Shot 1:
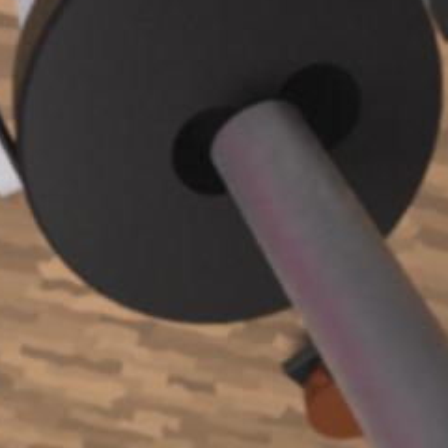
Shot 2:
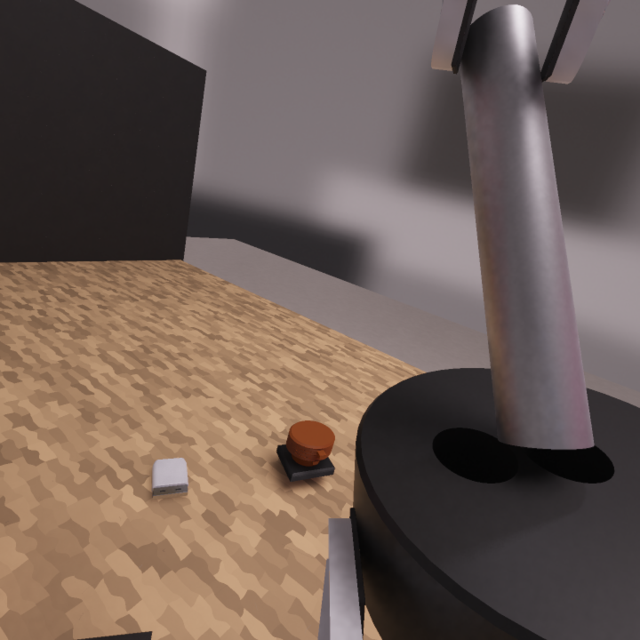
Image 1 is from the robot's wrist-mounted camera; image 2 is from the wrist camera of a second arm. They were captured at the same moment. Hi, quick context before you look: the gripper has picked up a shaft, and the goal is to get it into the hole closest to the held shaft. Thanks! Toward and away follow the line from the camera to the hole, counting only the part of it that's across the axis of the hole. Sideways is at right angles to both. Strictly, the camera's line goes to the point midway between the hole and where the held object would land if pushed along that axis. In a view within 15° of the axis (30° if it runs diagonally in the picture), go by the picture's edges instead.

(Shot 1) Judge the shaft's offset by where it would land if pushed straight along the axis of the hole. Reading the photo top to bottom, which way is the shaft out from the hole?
Toward the top
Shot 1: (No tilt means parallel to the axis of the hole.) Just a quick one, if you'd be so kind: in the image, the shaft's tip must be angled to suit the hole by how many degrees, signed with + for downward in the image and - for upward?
+27°
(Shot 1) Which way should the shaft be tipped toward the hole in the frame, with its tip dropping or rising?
dropping
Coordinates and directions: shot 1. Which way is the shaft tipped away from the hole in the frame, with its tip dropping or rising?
rising
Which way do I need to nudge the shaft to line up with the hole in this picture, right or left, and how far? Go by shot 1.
Left, 4.9 mm
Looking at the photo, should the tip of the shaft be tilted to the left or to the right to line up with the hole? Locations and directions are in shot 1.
To the right.
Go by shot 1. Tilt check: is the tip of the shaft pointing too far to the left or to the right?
left
